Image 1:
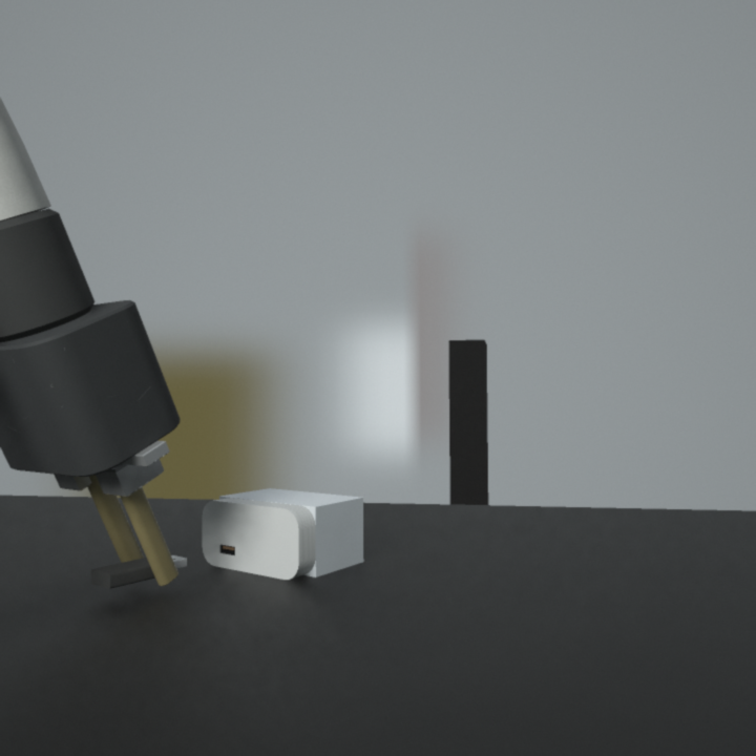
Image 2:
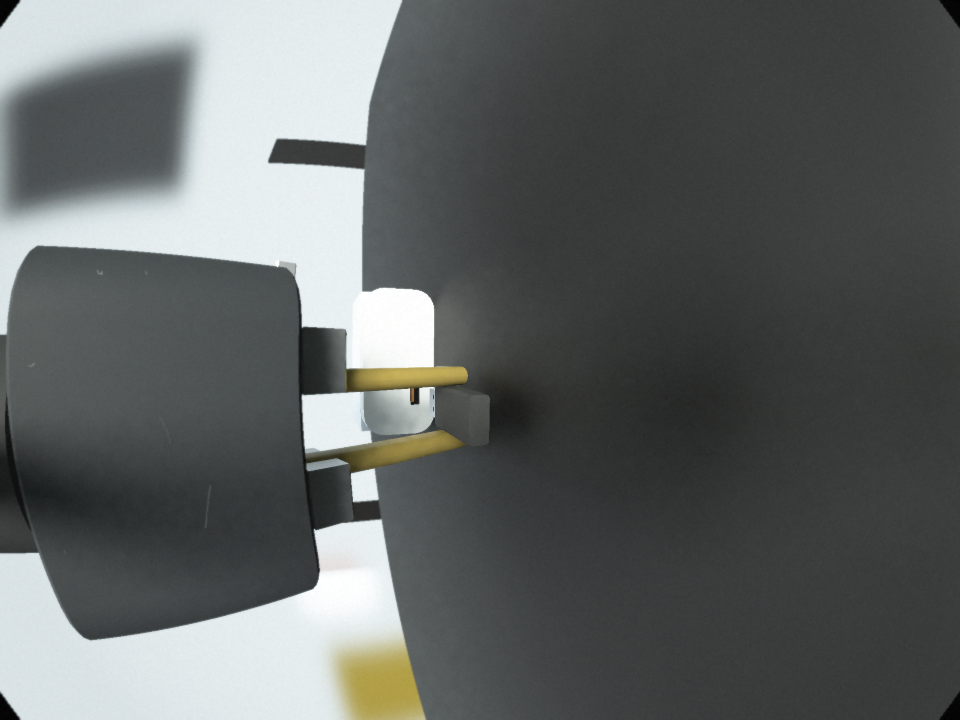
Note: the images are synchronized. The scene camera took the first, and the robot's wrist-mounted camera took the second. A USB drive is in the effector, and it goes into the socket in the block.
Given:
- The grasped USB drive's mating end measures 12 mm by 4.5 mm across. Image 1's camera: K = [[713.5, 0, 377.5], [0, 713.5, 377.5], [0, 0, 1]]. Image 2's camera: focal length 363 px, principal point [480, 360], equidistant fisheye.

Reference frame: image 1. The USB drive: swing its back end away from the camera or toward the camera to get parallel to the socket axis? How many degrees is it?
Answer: Toward, 1.8 degrees
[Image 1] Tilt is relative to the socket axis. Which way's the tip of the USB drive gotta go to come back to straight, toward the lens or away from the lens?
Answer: Away
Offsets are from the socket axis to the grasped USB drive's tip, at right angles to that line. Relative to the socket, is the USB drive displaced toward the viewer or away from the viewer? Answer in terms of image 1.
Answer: Away from the viewer
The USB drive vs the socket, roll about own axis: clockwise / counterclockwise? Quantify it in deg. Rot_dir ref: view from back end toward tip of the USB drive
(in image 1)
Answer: 0.0 degrees
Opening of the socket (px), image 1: [227, 550]
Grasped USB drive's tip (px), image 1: [180, 560]
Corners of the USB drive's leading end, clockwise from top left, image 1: [173, 555], [187, 558], [187, 566], [173, 563]
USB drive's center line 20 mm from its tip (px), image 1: [148, 568]
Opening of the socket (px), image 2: [414, 392]
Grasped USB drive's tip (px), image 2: [434, 401]
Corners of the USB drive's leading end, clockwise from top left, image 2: [429, 387], [439, 387], [439, 414], [429, 414]
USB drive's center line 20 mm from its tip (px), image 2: [450, 408]
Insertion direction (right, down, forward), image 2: [-0.43, 0.00, 0.90]
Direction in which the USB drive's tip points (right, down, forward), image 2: [-0.43, -0.03, 0.90]
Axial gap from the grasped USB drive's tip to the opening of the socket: 33.0 mm
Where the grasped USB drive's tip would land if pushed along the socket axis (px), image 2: [414, 394]
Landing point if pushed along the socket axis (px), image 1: [226, 549]
